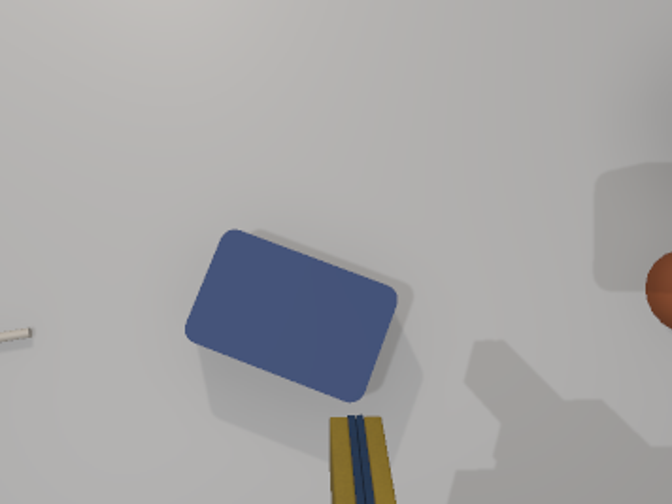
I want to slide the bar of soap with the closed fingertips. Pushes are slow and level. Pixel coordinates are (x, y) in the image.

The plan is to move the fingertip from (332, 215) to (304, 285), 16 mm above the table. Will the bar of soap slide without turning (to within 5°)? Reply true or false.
true
